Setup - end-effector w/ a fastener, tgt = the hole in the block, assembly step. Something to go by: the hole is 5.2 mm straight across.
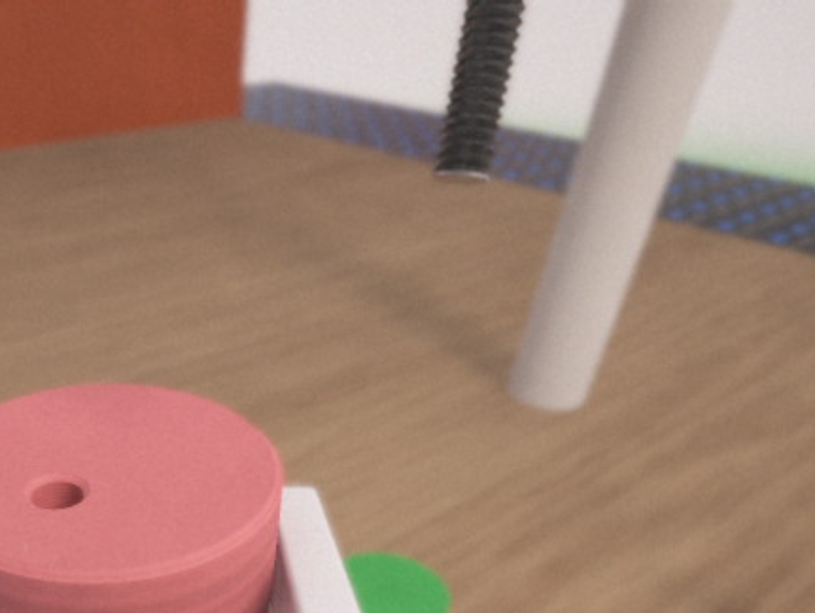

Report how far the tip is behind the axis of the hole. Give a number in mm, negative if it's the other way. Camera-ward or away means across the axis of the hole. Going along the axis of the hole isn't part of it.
-1.9
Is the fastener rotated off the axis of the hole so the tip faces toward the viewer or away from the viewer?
Toward
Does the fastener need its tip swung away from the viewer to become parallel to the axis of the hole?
Yes
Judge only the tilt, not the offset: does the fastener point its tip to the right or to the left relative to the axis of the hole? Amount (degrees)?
4° left
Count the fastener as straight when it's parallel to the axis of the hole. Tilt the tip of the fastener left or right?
Right
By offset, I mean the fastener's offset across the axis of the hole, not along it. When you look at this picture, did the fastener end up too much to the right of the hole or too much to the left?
right
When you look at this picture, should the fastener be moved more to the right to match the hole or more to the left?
left
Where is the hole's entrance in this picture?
(56, 490)
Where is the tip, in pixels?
(459, 180)
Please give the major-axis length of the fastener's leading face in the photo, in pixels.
58
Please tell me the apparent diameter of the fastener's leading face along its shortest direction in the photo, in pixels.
9
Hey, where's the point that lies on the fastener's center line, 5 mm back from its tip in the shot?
(476, 99)
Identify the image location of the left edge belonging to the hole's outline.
(30, 489)
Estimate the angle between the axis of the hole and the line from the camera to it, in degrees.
57
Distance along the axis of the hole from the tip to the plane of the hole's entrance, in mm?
28.6 mm
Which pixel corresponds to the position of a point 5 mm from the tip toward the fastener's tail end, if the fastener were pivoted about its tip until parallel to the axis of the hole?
(477, 98)
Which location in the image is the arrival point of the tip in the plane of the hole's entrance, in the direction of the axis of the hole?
(386, 517)
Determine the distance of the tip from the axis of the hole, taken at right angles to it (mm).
31.0
